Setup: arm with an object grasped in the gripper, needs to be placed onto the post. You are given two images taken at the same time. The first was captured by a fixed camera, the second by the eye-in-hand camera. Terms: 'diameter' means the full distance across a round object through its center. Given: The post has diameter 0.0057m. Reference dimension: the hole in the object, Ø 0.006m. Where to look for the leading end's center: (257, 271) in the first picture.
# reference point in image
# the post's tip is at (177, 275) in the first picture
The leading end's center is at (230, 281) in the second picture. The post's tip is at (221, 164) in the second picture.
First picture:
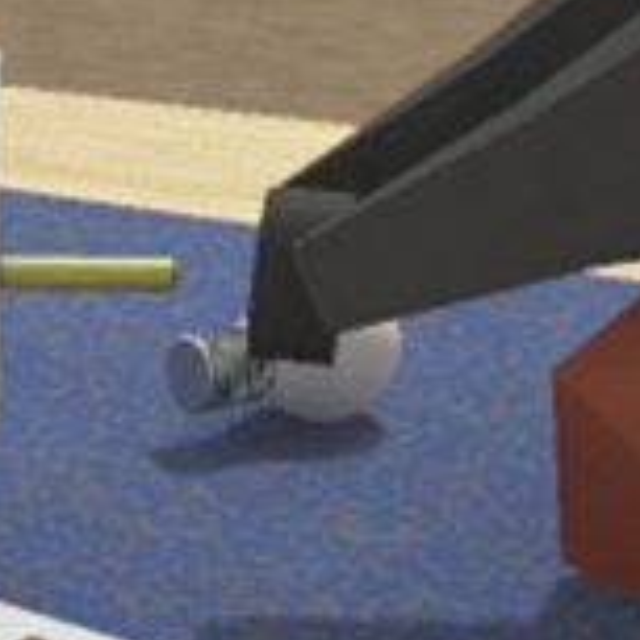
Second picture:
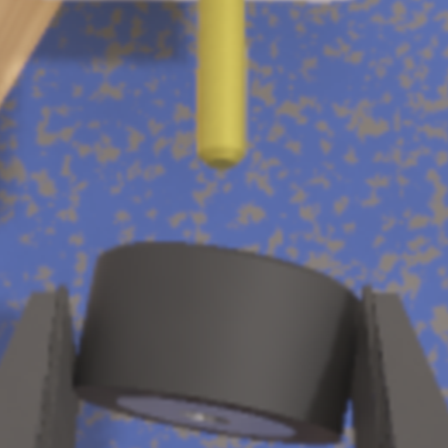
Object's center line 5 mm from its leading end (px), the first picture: (285, 274)
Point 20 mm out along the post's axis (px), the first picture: (289, 277)
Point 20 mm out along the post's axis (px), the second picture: (220, 331)
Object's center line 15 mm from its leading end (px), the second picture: (206, 411)
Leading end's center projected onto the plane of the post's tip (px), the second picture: (230, 162)
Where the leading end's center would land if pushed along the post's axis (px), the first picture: (177, 270)
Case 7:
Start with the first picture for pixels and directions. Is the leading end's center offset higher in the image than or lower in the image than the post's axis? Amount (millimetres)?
Higher, 1.0 mm
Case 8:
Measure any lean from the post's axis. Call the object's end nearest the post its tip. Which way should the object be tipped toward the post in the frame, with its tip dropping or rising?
dropping
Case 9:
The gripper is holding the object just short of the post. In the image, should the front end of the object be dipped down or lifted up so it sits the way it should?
down
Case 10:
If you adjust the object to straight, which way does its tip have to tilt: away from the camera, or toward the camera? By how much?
Toward the camera, 8 degrees
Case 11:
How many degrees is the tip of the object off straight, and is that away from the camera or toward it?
8°, away from the camera
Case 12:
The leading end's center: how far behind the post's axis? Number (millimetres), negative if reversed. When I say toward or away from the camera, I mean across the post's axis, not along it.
0.8
